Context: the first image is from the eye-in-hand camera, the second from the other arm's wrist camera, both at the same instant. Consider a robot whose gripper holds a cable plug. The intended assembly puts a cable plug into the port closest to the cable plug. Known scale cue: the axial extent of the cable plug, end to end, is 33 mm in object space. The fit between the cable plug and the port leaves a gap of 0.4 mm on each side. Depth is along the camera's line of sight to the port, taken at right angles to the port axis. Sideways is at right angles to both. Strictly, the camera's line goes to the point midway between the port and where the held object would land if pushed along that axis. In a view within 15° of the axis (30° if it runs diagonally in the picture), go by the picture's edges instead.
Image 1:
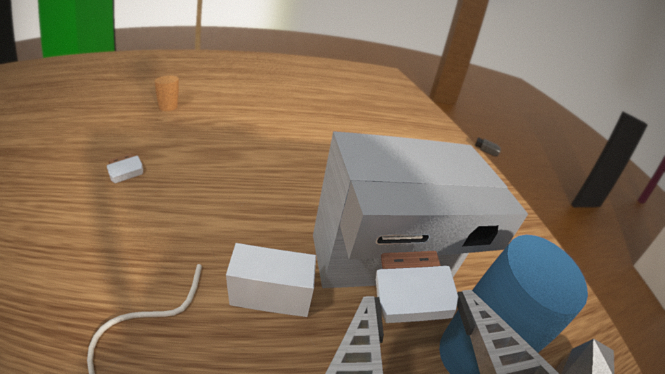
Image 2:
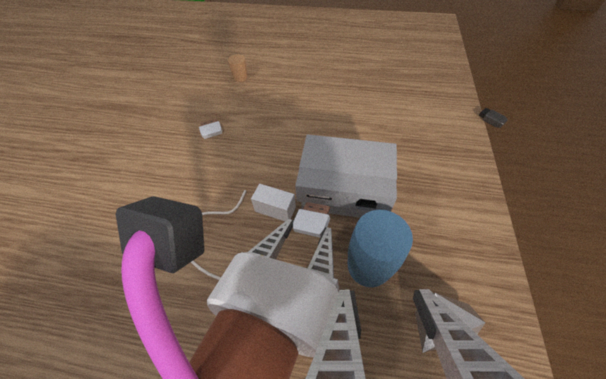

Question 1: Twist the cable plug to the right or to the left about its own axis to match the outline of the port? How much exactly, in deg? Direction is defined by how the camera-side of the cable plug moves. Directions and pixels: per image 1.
right, 12°
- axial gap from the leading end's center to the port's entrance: 8.6 mm
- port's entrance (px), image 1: (403, 239)
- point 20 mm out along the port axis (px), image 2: (316, 214)
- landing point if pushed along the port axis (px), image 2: (319, 198)
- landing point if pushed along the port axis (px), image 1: (403, 241)
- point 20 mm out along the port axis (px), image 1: (418, 272)
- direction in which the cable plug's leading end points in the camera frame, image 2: [0.35, -0.77, 0.53]
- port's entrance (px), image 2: (319, 197)
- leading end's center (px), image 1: (409, 254)

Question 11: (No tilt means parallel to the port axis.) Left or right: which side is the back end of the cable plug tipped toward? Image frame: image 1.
Left

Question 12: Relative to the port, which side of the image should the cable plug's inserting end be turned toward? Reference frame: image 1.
Left

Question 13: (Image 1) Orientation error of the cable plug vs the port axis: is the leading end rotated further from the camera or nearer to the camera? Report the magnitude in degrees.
further, 6°

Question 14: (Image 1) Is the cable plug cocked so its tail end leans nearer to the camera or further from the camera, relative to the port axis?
nearer
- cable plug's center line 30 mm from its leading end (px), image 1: (419, 309)

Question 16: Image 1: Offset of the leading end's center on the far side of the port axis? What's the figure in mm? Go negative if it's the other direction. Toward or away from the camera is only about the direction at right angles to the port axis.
1.1

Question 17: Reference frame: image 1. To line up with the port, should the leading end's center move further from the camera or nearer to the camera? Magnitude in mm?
nearer, 1.1 mm
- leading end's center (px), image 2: (318, 205)

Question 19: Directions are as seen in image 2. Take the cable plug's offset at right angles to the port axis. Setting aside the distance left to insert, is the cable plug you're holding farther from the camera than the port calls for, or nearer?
Farther

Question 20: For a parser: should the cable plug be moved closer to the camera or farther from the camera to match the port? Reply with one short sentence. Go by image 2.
It should be moved closer to the camera.
